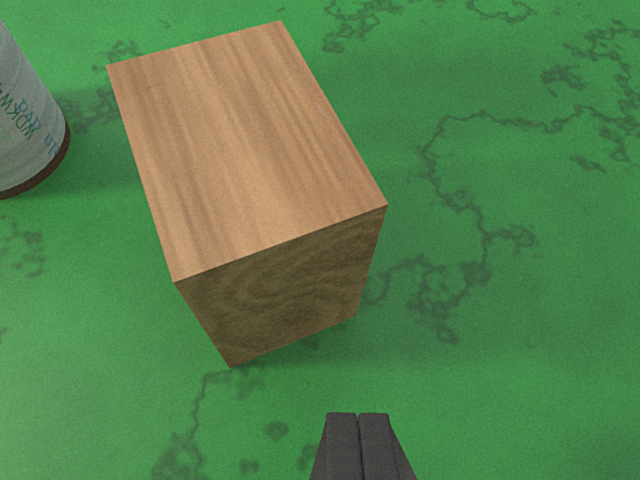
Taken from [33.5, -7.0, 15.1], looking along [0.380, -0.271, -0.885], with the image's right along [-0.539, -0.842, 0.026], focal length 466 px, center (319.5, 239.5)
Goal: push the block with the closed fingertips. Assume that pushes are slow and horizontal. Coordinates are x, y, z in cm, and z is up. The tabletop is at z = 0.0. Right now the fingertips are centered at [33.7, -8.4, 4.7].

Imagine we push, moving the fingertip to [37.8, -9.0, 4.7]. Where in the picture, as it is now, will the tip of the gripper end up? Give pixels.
[281, 268]

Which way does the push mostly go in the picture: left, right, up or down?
up

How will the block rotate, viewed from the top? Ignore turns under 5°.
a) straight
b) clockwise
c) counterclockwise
a

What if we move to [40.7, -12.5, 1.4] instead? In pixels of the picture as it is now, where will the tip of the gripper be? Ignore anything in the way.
[330, 194]

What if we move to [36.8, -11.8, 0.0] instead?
[373, 307]

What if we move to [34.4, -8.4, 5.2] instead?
[341, 402]

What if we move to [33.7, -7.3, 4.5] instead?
[314, 464]
